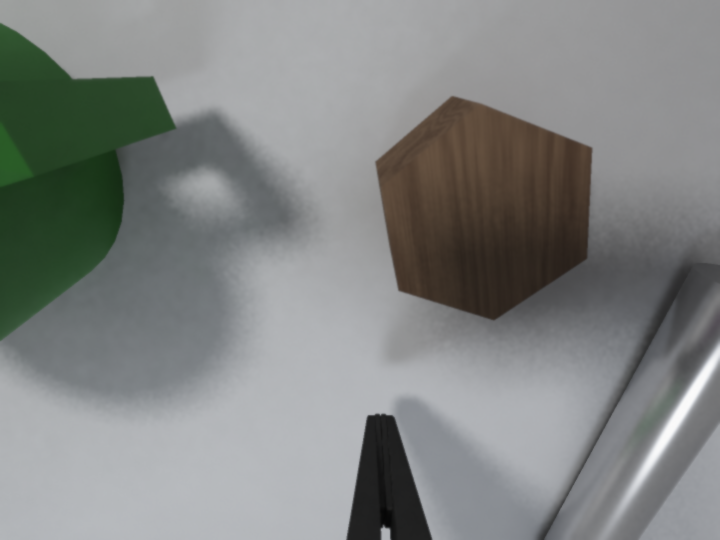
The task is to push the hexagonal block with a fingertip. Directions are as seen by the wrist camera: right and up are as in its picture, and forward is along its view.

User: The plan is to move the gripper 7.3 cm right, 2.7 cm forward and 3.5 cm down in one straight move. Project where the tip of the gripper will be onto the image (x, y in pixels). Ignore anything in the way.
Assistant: (562, 488)

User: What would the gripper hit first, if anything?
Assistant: Nothing
